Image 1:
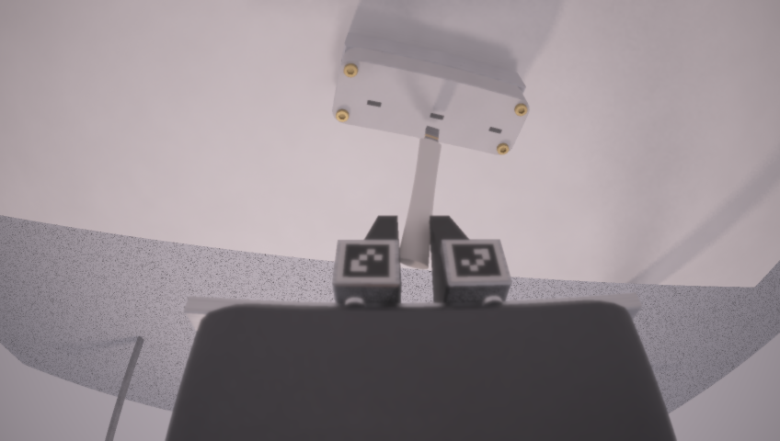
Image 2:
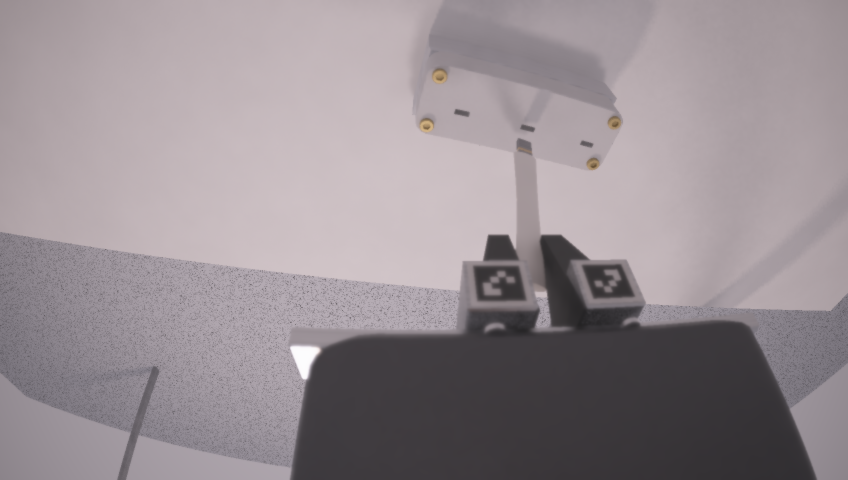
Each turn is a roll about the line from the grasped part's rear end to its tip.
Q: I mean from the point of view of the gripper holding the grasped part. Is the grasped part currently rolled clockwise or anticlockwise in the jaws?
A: Clockwise
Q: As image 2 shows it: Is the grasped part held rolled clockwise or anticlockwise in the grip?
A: Clockwise
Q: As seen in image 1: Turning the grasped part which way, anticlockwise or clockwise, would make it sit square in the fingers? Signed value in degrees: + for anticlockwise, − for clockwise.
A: 14
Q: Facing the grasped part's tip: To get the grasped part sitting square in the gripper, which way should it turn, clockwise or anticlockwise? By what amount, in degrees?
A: Clockwise, 14 degrees
